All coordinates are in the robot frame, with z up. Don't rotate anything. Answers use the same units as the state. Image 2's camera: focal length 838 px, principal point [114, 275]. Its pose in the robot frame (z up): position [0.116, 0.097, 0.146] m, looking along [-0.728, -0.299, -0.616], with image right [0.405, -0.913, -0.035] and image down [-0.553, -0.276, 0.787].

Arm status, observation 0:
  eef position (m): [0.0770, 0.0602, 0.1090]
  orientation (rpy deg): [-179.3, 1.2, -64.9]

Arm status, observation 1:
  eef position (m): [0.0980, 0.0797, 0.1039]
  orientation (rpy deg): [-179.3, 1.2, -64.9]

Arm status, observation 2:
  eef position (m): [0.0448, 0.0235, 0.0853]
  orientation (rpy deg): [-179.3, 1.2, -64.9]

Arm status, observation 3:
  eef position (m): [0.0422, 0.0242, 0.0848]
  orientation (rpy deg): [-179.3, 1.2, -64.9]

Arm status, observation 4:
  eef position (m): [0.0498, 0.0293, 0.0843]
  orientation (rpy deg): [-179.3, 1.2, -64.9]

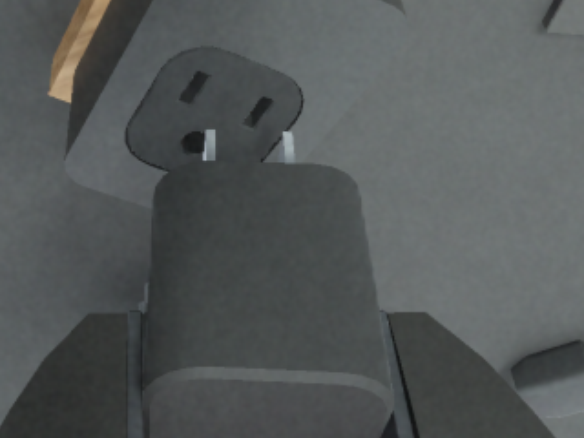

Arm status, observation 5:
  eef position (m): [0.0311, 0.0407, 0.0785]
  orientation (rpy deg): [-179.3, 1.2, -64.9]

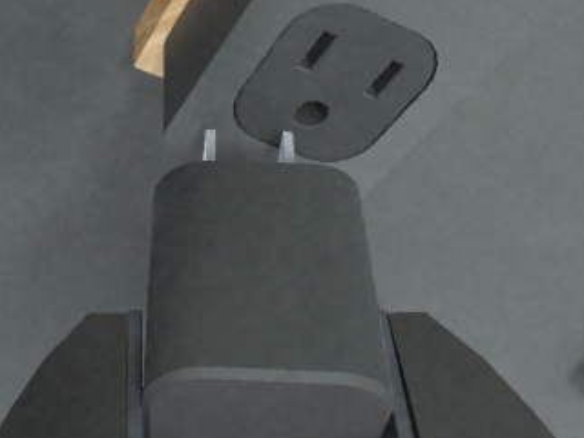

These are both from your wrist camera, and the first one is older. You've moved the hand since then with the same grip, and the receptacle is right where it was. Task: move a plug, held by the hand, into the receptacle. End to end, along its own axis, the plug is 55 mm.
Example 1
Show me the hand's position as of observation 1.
[0.0980, 0.0797, 0.1039]
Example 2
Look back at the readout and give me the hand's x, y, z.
[0.0311, 0.0407, 0.0785]
